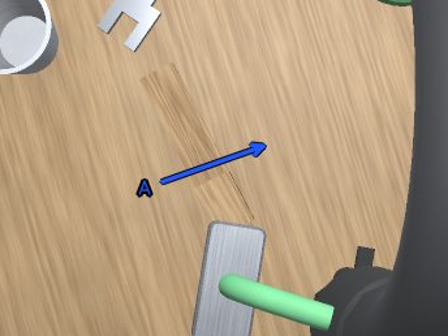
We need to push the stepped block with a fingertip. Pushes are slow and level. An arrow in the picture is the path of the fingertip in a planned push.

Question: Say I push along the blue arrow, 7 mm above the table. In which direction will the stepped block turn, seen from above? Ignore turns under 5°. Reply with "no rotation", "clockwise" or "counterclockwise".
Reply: clockwise
